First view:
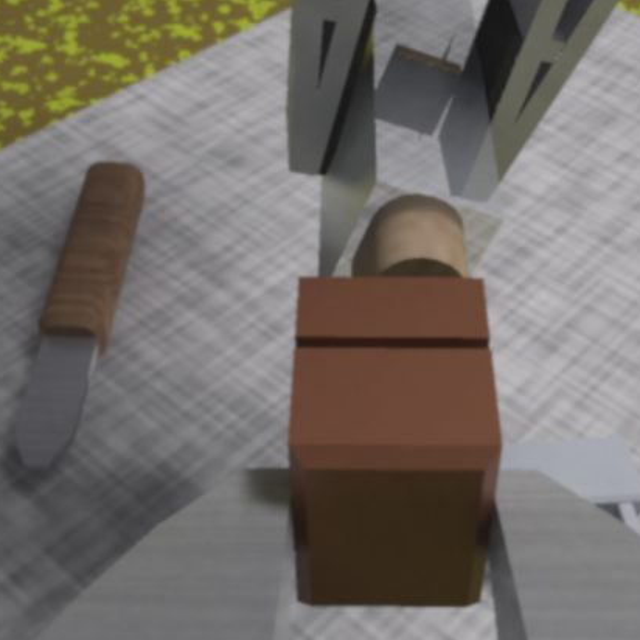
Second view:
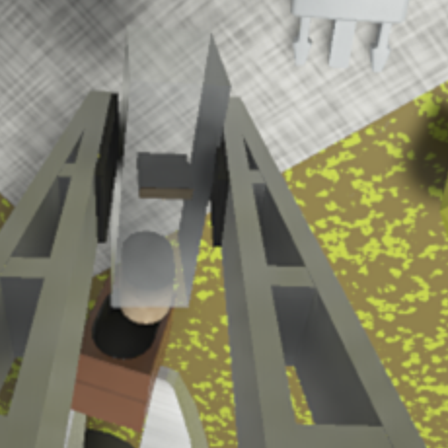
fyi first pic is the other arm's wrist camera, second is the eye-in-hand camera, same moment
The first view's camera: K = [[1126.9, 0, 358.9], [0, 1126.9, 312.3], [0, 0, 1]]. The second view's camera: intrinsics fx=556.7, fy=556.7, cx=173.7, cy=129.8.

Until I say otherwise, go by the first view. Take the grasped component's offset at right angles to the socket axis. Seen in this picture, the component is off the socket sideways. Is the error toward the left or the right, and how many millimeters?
Toward the right, 3 mm
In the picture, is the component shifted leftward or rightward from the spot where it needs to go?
It's shifted rightward.
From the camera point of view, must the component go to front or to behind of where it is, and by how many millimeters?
To front, 2 mm
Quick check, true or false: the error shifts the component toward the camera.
False
